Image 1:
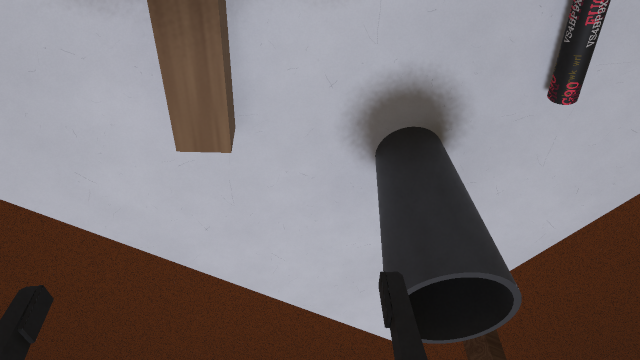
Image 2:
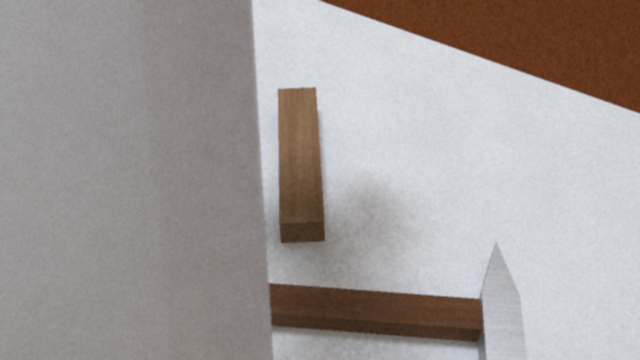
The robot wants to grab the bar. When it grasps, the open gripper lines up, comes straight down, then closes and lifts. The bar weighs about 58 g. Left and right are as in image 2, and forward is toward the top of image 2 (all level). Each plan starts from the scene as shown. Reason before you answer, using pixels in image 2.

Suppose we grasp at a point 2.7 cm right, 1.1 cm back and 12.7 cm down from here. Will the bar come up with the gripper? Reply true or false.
Open fingertips: (233, 157) and (363, 145)
Their height above the table: 2.0 cm
Way in: clear.
The fingers overlap it by 0.4 cm from their tips.
Width at the pads: 3.0 cm
Once gripped, the pads press on it about 5° from head-on.
Weight: about 58 g
Center of mass: (299, 160), 0.2 cm horizontally from the middle of where it's gripped
The pads can hold that.
Answer: true

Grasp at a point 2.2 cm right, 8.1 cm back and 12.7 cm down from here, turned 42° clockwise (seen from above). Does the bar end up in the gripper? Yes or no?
Open fingertips: (234, 196) and (350, 263)
Their height above the table: 2.0 cm
Way in: clear.
The fingers overlap it by 0.4 cm from their tips.
They only catch its edge, so the first finger pushes it aside.
Answer: No

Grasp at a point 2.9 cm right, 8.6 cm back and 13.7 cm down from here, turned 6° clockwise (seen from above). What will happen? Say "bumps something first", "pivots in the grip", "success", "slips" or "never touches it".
Open fingertips: (228, 244) and (370, 241)
Their height above the table: 1.0 cm
Way in: clear.
Between the pads: nothing. They close 0.3 cm to the side of it.
Answer: never touches it
